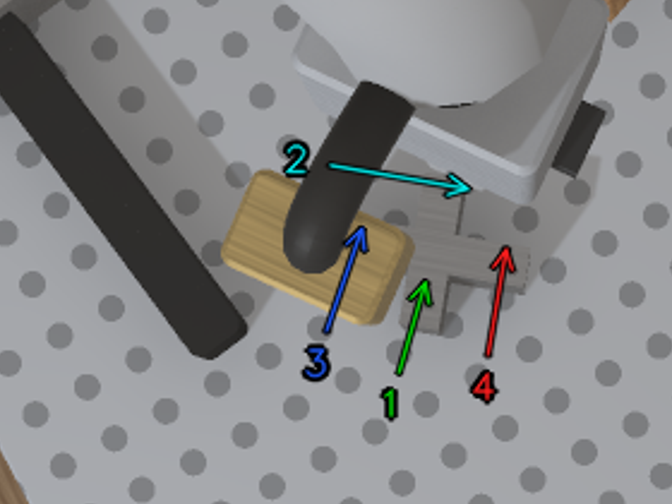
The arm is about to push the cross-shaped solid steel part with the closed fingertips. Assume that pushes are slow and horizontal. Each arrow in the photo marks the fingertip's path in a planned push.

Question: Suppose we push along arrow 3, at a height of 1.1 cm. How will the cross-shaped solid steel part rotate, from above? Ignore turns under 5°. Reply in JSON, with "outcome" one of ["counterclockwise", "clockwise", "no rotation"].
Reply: {"outcome": "clockwise"}
